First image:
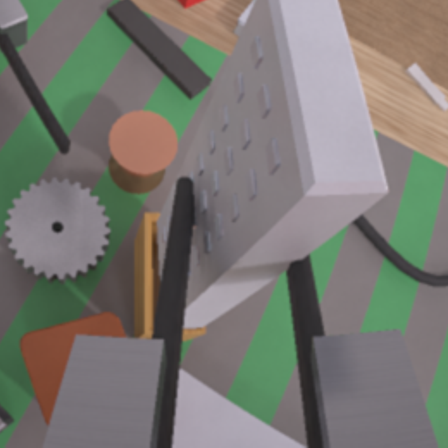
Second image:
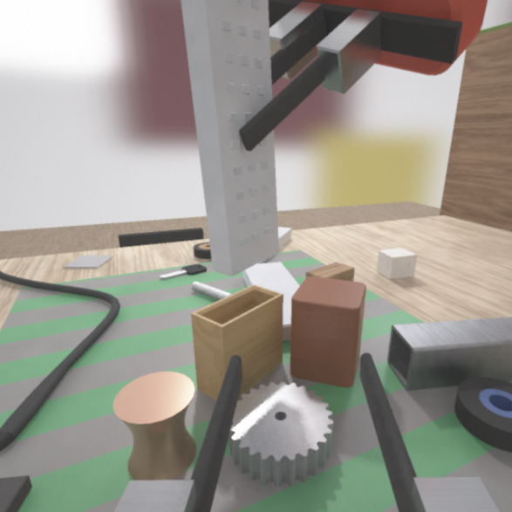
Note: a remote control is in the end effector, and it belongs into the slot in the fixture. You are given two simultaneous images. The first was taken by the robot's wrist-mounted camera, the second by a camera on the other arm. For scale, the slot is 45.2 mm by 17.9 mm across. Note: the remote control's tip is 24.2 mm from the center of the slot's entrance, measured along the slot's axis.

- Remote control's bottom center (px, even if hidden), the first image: [178, 274]
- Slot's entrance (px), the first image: [174, 272]
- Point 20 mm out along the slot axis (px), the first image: [182, 263]
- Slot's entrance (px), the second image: [240, 303]
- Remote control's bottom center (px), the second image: [248, 262]
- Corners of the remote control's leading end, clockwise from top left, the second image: [216, 272], [261, 251], [276, 254], [232, 276]
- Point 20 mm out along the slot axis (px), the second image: [239, 271]
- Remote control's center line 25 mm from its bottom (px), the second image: [244, 220]
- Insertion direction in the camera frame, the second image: [-0.02, 0.94, 0.33]
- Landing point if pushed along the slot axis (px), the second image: [249, 301]
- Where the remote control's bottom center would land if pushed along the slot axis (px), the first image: [168, 284]
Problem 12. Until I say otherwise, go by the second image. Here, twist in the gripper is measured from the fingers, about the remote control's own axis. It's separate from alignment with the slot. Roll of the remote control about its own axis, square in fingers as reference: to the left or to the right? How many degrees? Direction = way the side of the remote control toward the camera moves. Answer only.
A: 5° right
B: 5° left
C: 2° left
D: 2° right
A
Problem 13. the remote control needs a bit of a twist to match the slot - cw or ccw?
cw
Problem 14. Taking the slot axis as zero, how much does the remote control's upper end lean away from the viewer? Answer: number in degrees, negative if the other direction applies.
-1
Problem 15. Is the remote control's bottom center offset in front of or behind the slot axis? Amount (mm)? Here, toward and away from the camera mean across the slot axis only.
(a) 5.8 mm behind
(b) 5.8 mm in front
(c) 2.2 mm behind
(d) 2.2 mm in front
c
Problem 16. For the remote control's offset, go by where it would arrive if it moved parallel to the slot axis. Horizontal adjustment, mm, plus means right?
-5.3 mm
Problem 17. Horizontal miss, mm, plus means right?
5.3 mm
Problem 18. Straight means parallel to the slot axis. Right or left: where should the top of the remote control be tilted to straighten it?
right
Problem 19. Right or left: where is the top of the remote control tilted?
left
